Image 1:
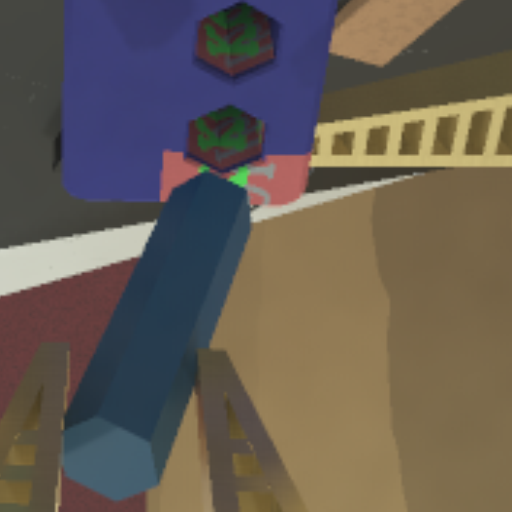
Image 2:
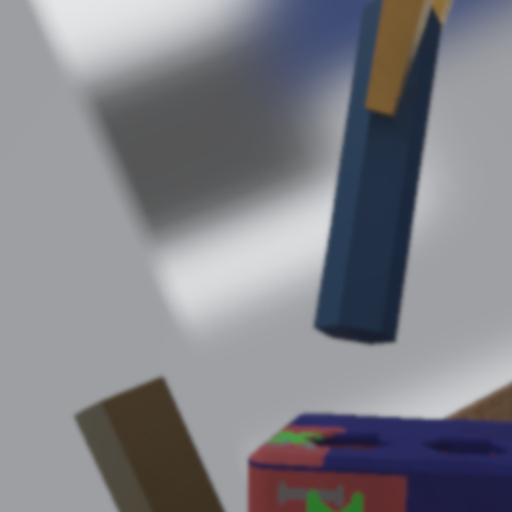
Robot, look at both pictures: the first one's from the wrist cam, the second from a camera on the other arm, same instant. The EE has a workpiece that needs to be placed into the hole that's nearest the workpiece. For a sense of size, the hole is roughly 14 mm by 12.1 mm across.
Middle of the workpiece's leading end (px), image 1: (212, 207)
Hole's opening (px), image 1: (226, 142)
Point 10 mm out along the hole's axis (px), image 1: (230, 181)
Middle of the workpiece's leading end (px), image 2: (354, 335)
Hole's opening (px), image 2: (351, 440)
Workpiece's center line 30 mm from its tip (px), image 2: (382, 153)
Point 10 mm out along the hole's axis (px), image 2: (352, 376)
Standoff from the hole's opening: 16.0 mm
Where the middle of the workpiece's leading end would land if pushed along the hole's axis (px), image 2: (352, 436)
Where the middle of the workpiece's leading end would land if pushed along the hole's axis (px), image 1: (206, 143)
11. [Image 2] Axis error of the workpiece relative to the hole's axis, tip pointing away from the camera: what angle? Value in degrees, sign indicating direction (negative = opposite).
-16
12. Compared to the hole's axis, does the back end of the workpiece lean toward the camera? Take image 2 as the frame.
No
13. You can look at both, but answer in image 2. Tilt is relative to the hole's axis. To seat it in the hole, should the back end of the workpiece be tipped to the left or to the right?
left
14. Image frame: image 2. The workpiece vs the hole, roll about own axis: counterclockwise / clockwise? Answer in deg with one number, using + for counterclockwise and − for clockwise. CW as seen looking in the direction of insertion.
13
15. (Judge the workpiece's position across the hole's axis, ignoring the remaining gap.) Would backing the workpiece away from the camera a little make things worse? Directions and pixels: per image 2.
Yes
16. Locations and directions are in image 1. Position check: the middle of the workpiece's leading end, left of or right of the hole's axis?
Left
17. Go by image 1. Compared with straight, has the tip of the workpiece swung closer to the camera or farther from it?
farther
